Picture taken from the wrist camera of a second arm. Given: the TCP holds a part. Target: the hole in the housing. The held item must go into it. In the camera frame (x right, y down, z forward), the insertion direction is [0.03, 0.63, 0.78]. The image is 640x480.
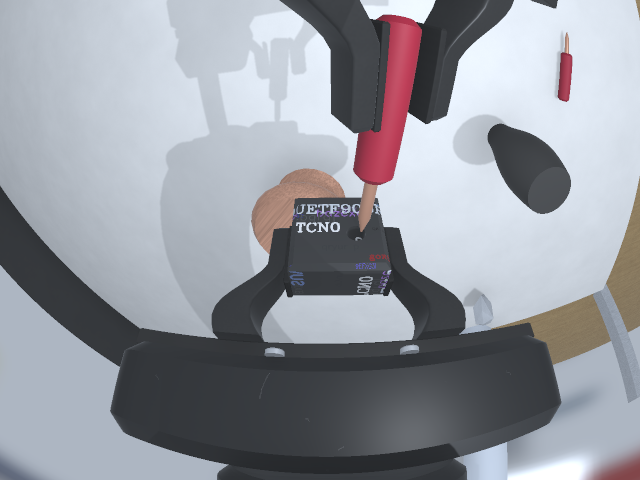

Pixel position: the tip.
(361, 231)
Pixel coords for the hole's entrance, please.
(356, 233)
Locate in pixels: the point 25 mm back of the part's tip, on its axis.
(375, 161)
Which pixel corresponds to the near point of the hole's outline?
(355, 240)
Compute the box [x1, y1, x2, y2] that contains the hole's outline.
[346, 226, 365, 240]
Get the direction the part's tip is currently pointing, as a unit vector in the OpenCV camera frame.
[-0.07, 0.75, 0.66]
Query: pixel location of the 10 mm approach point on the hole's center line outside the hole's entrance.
(358, 211)
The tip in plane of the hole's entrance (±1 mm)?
Yes
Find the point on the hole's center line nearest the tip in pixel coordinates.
(356, 232)
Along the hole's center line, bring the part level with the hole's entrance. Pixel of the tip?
(361, 232)
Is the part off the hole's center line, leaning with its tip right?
No
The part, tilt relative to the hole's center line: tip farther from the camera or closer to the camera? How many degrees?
11° closer
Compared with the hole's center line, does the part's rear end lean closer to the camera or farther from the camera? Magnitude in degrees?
11° farther
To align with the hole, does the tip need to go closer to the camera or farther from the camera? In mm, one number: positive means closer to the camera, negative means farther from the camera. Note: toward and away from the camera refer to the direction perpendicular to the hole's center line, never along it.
1
